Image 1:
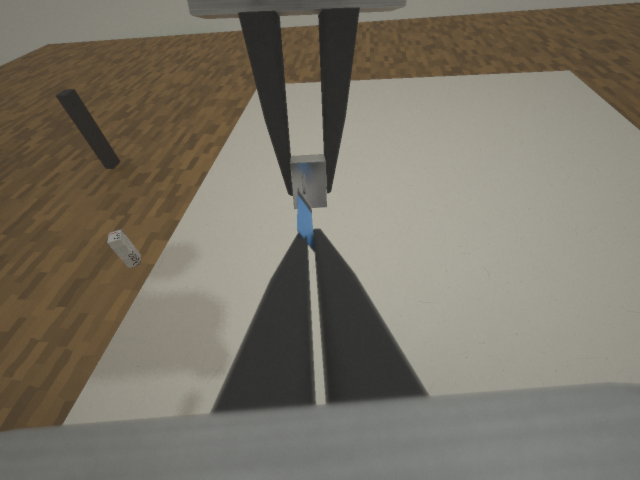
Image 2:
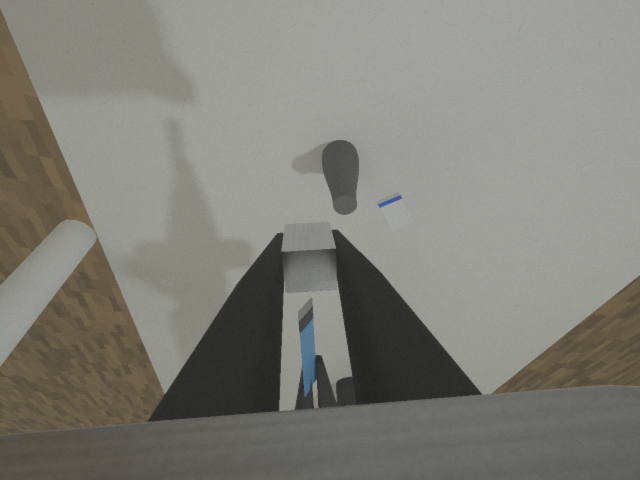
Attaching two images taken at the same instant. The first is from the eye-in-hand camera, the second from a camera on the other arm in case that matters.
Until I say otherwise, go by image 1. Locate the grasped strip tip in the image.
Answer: (304, 197)

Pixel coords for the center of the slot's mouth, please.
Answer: (303, 184)

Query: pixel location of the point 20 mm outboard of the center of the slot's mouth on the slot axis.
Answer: (304, 198)

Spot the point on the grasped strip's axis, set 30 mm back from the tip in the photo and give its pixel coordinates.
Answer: (305, 223)

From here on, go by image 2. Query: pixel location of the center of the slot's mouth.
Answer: (302, 275)

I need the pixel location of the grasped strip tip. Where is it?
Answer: (305, 304)

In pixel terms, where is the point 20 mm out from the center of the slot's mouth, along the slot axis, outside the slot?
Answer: (305, 318)

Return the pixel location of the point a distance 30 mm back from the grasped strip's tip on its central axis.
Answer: (309, 362)

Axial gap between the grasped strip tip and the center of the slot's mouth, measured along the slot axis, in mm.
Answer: 14.3 mm

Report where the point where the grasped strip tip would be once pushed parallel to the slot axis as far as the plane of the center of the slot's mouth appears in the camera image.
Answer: (303, 273)

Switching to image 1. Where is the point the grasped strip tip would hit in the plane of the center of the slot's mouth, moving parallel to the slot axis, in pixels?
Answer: (304, 187)

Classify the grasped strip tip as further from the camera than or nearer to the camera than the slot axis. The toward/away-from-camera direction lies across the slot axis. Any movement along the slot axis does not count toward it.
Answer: Further

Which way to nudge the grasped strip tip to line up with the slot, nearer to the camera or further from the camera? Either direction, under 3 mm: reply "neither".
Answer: neither

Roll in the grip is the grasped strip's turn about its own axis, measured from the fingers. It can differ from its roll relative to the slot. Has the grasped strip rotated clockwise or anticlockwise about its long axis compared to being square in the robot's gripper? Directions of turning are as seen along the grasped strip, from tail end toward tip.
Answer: Anticlockwise

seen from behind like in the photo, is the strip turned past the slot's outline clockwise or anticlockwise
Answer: anticlockwise

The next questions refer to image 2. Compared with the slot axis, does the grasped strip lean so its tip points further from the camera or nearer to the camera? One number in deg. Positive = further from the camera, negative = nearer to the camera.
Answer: 0
